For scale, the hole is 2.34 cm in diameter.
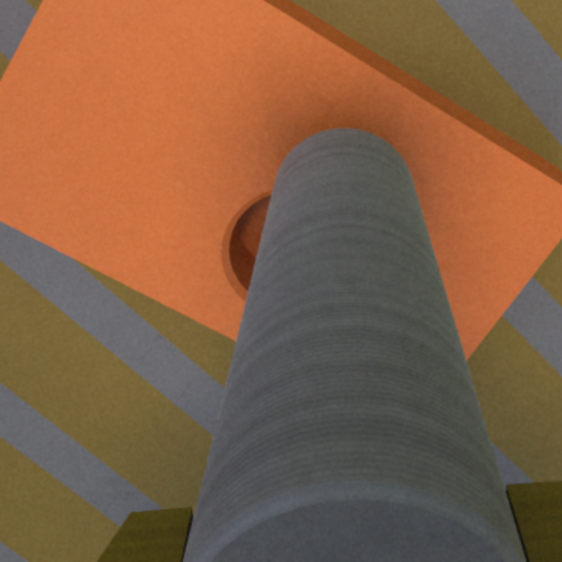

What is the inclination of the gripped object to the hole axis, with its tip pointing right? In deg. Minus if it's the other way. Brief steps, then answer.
Tip at (343, 195)
50 mm back along its center line: (349, 405)
If it were straight, that would be at (363, 419)
The difference has a component of 14.5 px left
At about 10.96 px/mm, that's 14.5 / 10.96 = 1.3 mm
Its back end leans asin(1.3 / 50) = 1° that way, so its tip points right
So: +1
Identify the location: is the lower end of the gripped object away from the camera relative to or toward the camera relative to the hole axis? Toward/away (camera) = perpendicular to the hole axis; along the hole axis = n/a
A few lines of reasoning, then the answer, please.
Tip at (343, 195), hole at (295, 254)
Gap along the axis ≈ 6.5 mm
Pushed straight in, it lands at (342, 179)
Its miss has a component of 74.4 px toward the camera
Scale that way ≈ 5.29 px/mm
Offset = 74.4 / 5.29 = 14.1 mm
So: Toward
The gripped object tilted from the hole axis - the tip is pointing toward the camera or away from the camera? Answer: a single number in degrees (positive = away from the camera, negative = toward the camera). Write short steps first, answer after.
If it were straight, the gripped object would be seen about 24° from end-on
It's seen about 22° from end-on
Its back end leans 24 - 22 = 2° toward the camera, so its tip points away from the camera
So: +2
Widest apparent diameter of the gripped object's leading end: 140 px
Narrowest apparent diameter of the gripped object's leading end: 130 px
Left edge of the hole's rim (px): (228, 255)
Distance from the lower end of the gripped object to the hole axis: 16.3 mm
